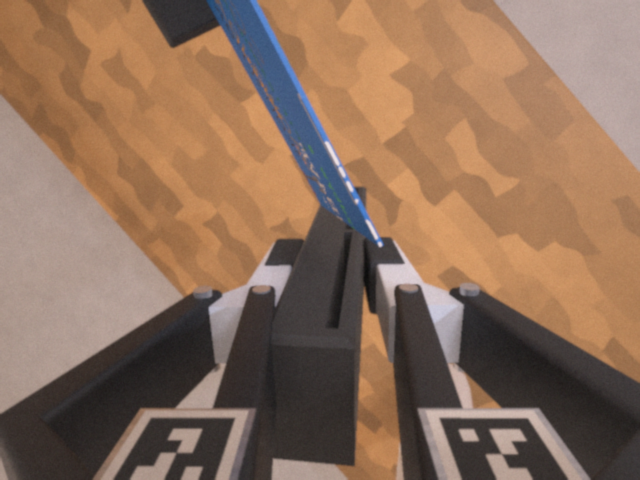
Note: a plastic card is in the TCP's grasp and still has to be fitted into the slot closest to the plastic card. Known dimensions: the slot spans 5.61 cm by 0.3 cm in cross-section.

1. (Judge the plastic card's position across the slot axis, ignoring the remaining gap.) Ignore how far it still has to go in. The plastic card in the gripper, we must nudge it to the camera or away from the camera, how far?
Away from the camera, 2.4 mm.
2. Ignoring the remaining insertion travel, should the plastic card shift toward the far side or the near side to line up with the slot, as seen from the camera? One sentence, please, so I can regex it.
It should shift toward the far side.
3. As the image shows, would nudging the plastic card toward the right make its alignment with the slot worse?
Yes
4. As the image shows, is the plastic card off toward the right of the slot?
Yes
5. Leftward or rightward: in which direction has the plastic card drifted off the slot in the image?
Rightward
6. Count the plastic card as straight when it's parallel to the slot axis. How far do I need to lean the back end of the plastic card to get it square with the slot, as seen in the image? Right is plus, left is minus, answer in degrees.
26°
